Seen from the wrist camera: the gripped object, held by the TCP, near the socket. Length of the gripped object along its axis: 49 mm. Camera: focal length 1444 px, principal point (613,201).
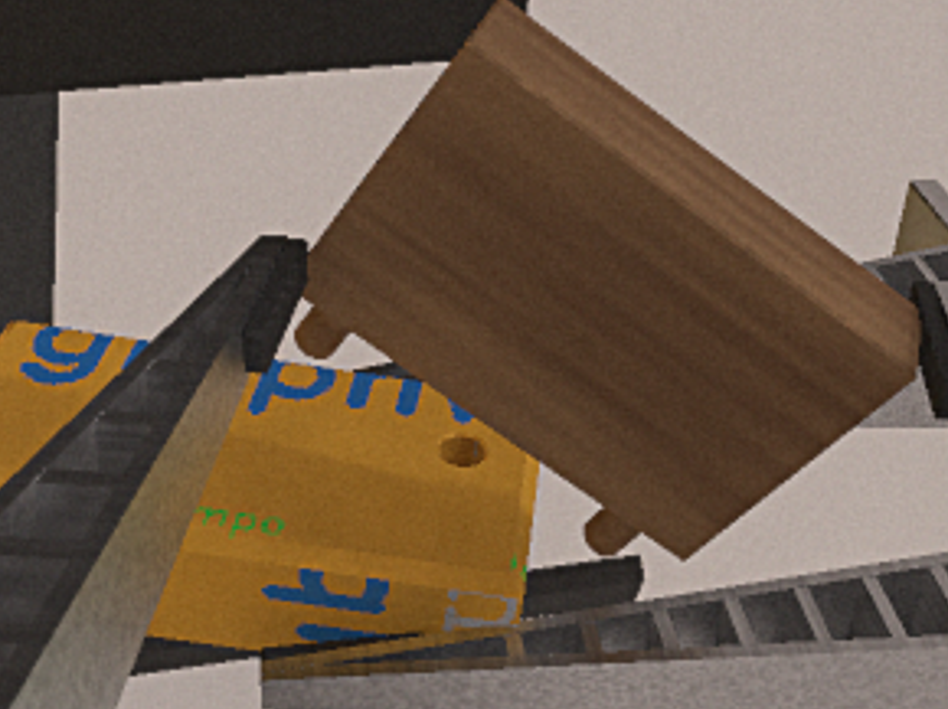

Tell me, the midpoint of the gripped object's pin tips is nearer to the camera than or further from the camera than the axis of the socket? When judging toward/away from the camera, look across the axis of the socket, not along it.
Nearer
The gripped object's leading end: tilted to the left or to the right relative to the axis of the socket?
Left
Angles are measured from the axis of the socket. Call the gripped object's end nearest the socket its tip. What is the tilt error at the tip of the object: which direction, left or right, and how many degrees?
Left, 24°
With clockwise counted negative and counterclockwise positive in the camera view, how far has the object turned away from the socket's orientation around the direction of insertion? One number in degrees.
-9°
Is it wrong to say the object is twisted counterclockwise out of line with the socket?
Yes
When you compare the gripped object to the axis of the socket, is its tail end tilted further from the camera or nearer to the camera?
Nearer
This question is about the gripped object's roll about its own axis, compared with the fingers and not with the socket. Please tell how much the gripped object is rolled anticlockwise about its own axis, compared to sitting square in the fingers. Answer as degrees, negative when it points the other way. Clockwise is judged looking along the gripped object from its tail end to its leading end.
-14
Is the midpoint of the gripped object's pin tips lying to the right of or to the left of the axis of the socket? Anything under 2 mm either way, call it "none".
Right
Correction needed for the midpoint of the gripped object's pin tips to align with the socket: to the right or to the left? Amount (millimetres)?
18.7 mm left
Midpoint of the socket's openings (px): (302,425)
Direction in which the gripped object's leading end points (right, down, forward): [-0.56, 0.60, 0.57]
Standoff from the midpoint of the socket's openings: 10.8 mm
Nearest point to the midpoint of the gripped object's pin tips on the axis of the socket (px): (307,356)
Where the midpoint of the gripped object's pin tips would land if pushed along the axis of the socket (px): (448,514)
